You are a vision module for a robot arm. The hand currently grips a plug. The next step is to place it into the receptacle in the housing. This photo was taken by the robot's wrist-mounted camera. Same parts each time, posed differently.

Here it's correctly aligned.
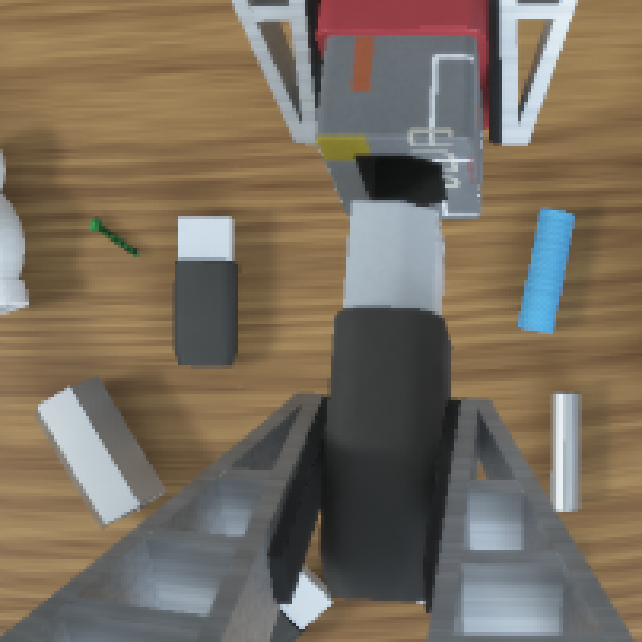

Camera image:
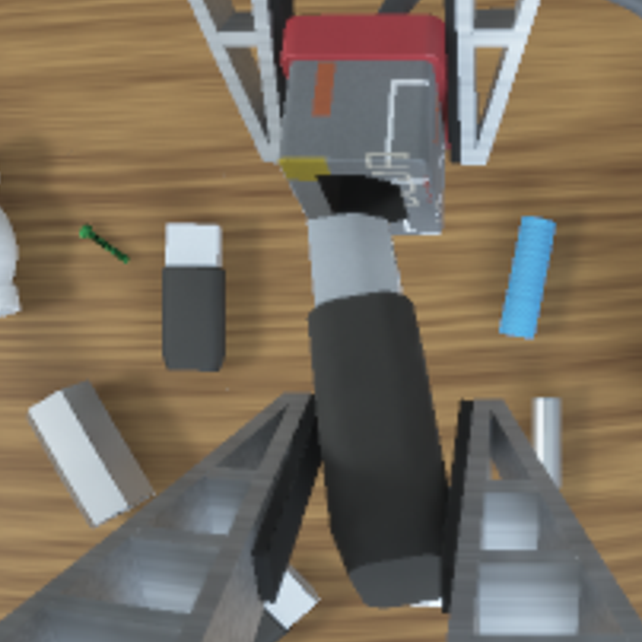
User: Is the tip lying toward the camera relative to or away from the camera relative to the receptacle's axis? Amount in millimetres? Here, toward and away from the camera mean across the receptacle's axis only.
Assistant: Away, 2 mm

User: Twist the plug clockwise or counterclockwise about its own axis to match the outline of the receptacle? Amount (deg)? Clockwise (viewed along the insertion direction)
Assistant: 0°

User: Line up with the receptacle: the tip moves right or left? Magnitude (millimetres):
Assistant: Right, 1 mm
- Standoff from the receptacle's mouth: 8 mm

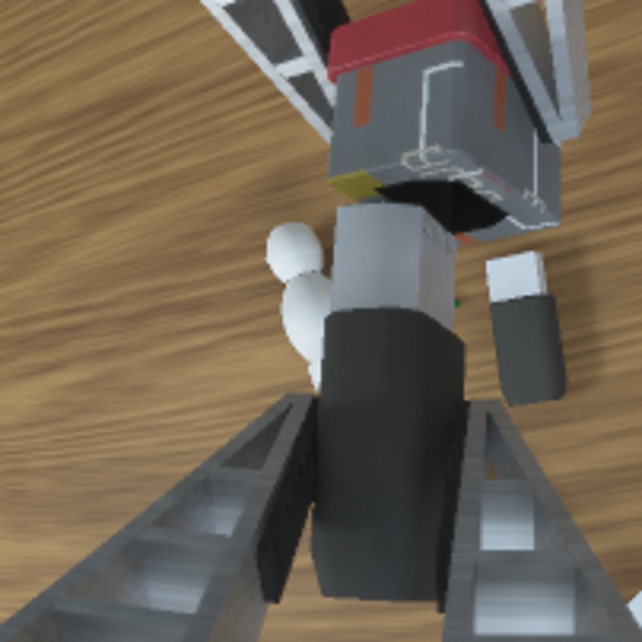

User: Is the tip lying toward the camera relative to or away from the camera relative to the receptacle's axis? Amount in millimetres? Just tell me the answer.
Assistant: Away, 6 mm

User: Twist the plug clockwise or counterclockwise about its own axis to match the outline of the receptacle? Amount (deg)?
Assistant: Counterclockwise, 12°

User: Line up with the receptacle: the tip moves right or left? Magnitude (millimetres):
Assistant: Right, 6 mm
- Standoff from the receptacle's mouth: 1 mm

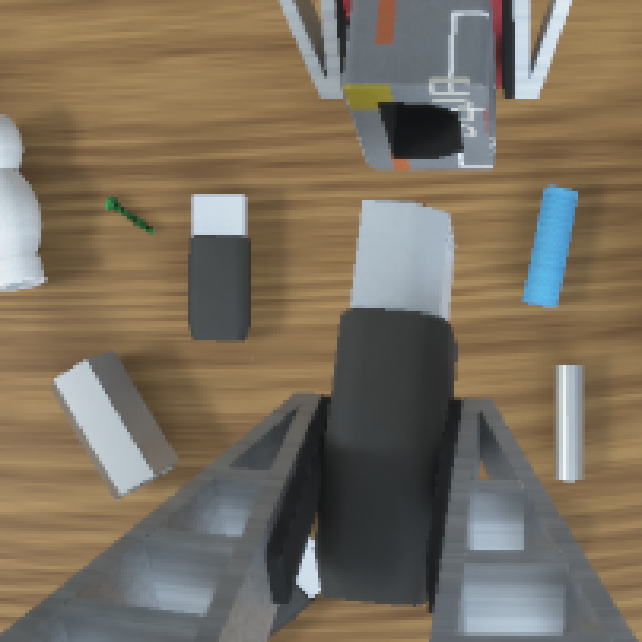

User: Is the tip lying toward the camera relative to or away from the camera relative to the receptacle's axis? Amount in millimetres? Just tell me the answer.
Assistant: Toward, 7 mm

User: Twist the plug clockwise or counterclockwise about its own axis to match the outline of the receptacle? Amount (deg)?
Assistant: 0°

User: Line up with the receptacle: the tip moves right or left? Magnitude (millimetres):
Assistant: Right, 1 mm
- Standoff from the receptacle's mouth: 19 mm

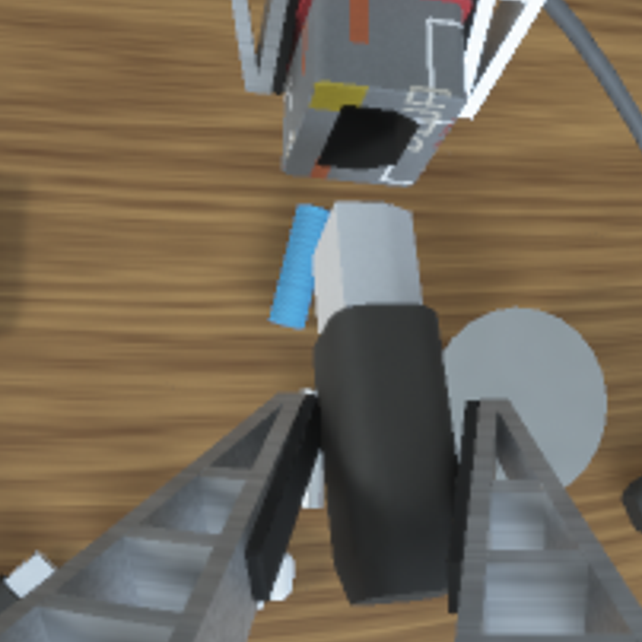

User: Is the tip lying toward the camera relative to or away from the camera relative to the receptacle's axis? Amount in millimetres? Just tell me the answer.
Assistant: Away, 4 mm

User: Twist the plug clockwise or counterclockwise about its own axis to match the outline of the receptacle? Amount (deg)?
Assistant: Clockwise, 1°

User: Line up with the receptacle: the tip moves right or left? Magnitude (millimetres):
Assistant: Right, 1 mm
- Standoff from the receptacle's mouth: 13 mm

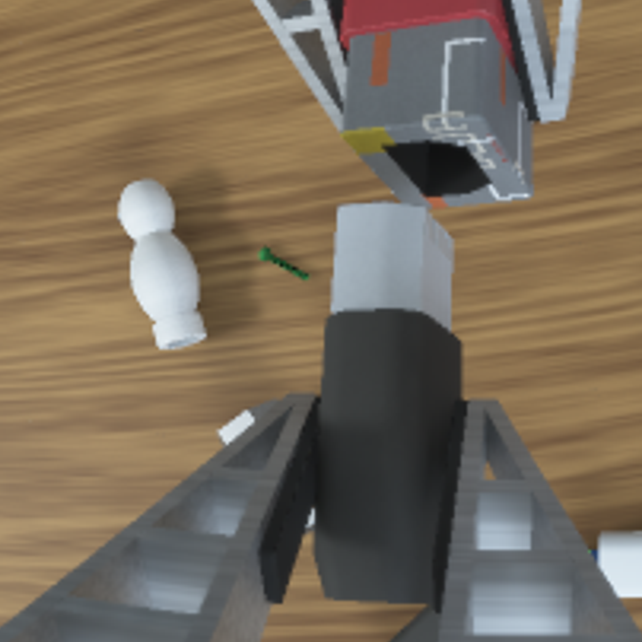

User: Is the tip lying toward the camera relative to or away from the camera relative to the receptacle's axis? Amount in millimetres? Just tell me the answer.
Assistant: Toward, 3 mm

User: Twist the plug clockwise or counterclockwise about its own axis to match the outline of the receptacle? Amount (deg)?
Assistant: Counterclockwise, 1°

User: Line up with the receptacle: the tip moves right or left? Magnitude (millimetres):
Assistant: Right, 6 mm
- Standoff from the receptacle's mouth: 11 mm

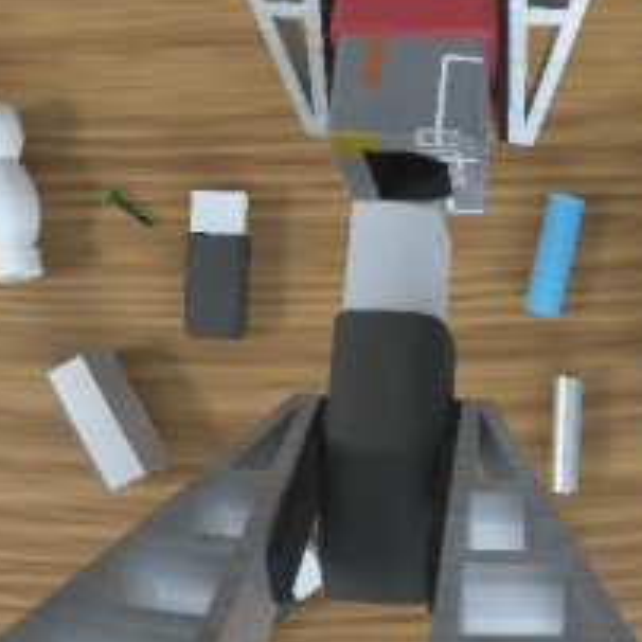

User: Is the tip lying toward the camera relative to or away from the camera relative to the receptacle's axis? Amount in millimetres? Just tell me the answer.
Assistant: Toward, 5 mm

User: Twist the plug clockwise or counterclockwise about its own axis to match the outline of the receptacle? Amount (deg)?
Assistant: Clockwise, 2°
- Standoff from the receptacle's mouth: 9 mm

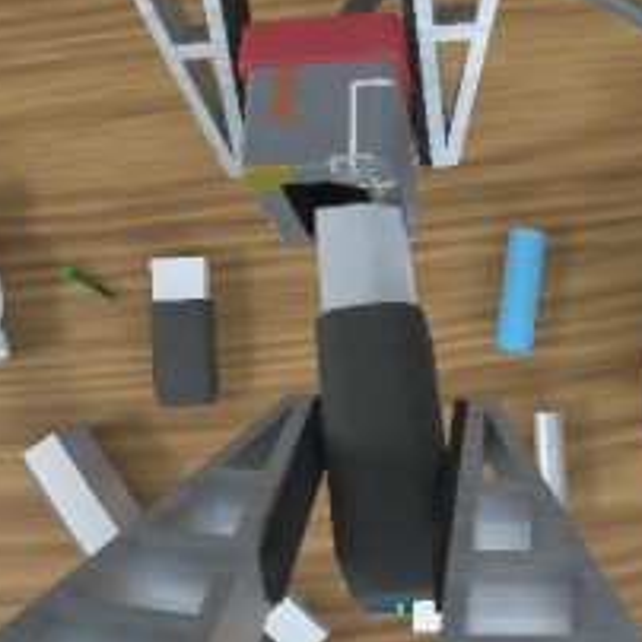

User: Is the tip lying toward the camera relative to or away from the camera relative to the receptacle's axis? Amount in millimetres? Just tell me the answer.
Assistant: Toward, 1 mm

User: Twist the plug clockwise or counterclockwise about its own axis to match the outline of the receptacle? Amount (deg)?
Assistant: Counterclockwise, 1°

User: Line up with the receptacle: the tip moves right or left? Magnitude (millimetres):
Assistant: Left, 5 mm
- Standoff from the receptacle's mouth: 4 mm
